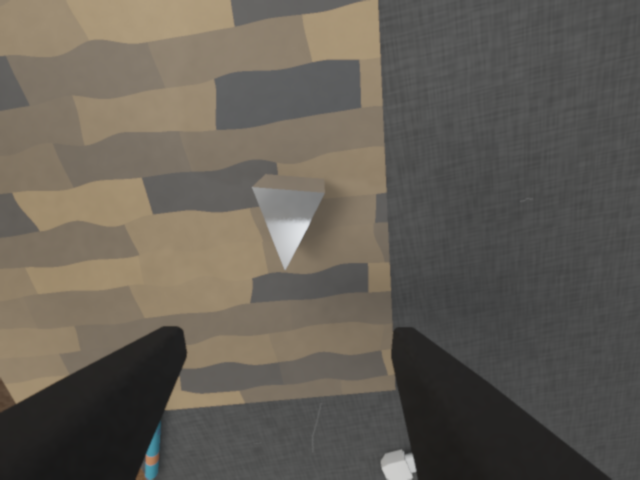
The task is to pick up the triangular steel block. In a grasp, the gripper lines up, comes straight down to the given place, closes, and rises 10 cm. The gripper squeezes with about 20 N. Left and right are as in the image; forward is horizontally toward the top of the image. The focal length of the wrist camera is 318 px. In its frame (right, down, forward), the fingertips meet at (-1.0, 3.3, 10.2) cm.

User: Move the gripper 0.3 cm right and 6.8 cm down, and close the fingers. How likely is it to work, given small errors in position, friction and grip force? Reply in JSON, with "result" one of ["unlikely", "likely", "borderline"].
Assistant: {"result": "borderline"}

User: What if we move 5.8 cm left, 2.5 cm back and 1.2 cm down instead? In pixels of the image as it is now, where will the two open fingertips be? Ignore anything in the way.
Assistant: (55, 375) and (227, 376)

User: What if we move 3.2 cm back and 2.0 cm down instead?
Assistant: (216, 374) and (375, 374)

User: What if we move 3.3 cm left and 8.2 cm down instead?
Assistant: (184, 247) and (301, 247)

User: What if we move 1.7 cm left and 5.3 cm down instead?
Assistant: (194, 269) and (333, 269)

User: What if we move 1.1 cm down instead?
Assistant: (198, 321) and (385, 322)

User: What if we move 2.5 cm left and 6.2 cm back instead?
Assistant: (145, 472) and (315, 473)

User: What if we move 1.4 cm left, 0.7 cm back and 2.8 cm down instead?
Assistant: (181, 310) and (342, 310)

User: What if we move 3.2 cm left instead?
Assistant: (84, 341) and (290, 342)
